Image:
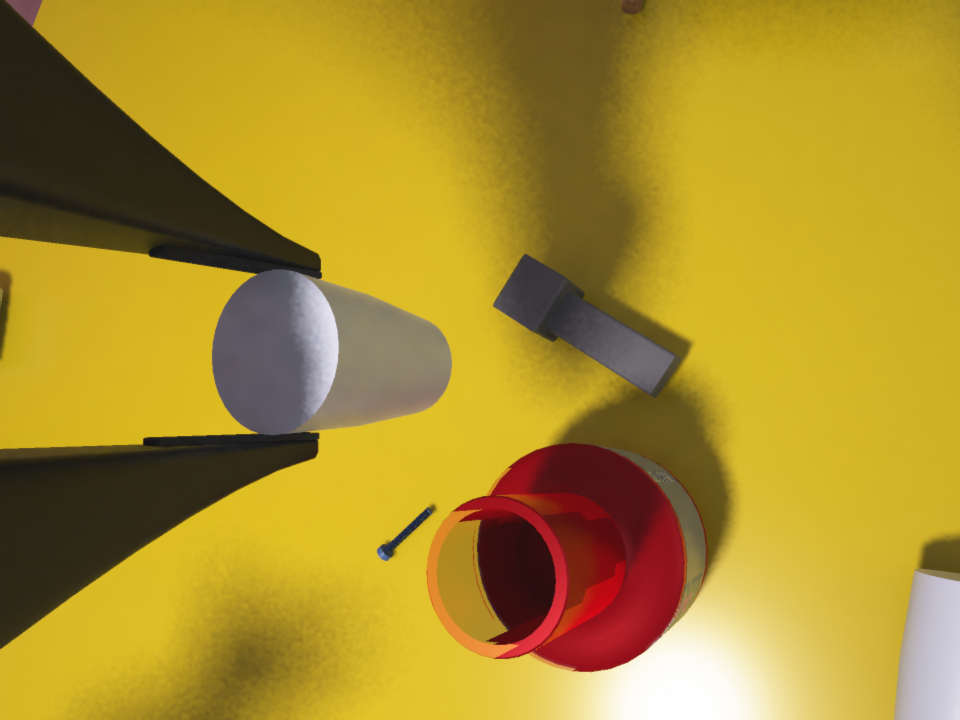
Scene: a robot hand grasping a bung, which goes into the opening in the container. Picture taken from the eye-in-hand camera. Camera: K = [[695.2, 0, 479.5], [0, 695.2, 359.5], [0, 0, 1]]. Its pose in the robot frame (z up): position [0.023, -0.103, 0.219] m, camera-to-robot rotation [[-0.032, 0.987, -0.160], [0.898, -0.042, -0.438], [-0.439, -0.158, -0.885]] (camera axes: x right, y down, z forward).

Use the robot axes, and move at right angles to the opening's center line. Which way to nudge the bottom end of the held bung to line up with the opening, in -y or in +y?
+y
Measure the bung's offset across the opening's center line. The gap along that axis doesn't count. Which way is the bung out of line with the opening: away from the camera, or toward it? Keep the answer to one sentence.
It is out of line away from the camera.
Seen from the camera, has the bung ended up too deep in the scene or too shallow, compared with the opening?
Too deep
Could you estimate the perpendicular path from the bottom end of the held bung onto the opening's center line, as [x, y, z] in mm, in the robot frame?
[43.2, 20.0, 0.0]
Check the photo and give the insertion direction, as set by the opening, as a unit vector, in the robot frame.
[0.00, 0.00, -1.00]
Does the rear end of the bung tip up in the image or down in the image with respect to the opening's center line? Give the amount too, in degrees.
5.7° down
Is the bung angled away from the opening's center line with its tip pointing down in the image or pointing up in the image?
up
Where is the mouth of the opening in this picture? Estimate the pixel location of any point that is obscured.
(493, 575)
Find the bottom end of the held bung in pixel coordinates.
(409, 365)
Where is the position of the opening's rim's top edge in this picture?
(496, 508)
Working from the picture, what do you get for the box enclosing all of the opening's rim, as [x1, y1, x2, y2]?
[436, 508, 555, 644]
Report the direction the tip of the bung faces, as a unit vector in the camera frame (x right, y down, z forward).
[0.45, 0.06, 0.89]
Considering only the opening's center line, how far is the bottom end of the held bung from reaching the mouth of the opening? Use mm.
3.9 mm
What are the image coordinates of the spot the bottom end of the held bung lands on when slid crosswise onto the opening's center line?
(485, 577)
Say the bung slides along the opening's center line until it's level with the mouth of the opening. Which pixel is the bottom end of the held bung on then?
(418, 367)
